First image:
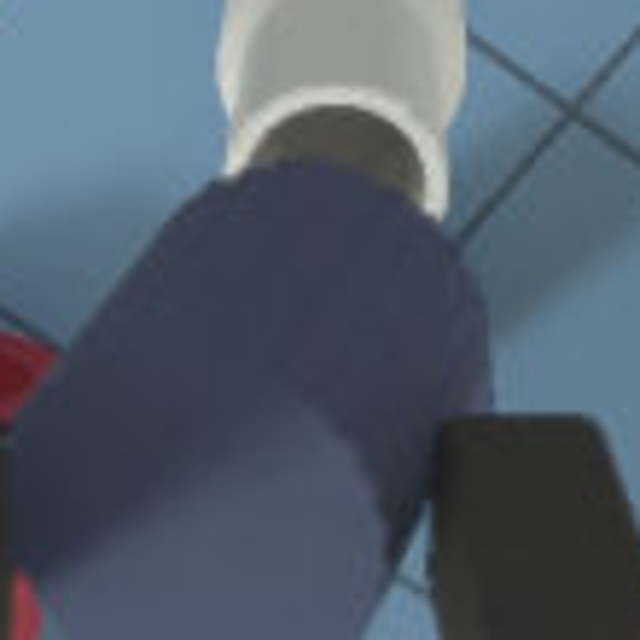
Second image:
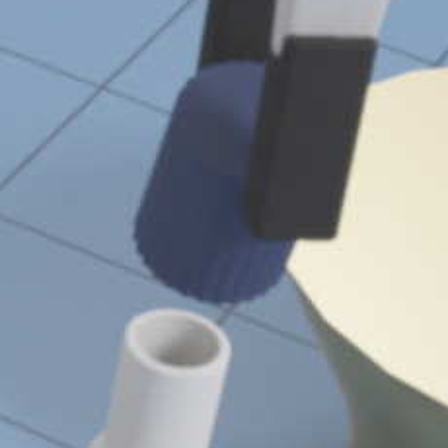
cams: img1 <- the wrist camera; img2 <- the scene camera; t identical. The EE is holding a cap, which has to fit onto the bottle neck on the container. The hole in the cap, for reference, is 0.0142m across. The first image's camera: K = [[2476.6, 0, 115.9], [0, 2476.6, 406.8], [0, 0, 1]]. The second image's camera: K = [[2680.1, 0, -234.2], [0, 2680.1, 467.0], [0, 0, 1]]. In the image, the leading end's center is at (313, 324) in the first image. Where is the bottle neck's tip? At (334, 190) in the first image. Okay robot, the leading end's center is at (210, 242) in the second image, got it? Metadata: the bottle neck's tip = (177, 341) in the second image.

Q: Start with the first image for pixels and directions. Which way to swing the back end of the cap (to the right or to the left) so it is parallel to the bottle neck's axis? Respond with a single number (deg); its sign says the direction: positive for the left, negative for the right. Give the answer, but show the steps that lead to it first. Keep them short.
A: Leading end at (313, 324)
20 mm back along its center line: (201, 505)
If it were straight, that would be at (301, 507)
The difference has a component of 100.5 px to the left
At about 20.83 px/mm, that's 100.5 / 20.83 = 4.8 mm
Its back end leans asin(4.8 / 20) = 14° that way, so its leading end points to the right
Answer: -14
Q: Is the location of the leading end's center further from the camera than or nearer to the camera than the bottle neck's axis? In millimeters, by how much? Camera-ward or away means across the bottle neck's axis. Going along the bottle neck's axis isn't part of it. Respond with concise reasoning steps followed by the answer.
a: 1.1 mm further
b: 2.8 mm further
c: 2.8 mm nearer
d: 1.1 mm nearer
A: The first image: leading end at (313, 324), bottle neck at (334, 190)
The second image: leading end at (210, 242), bottle neck at (177, 341)
Let g be the gap along the axis, d the offset away from the first image's camera, and s the offset to the right in the first image
s ≈ -0.8 mm
In the first image it looks 7.4 mm out along the axis: 0.39 g + 0.92 d + 0.01 s = 7.4
In the second image it looks 12.8 mm out along the axis: 0.8 g + 0.17 d + 0.58 s = 12.8
Solving: g = 16.3 mm, d = 1.1 mm
Answer: a
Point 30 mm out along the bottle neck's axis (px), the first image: (322, 424)
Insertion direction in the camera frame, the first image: [0.10, -0.47, 0.88]
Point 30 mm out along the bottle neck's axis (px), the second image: (220, 147)
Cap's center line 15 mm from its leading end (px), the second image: (241, 163)
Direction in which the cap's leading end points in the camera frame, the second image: [-0.11, 0.57, 0.82]
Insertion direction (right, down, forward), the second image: [-0.07, 0.75, 0.66]
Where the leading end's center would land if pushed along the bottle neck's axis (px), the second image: (187, 345)
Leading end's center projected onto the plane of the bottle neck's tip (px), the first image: (320, 207)
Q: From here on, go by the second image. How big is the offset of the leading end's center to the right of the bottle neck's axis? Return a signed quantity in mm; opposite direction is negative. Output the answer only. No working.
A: +1.3
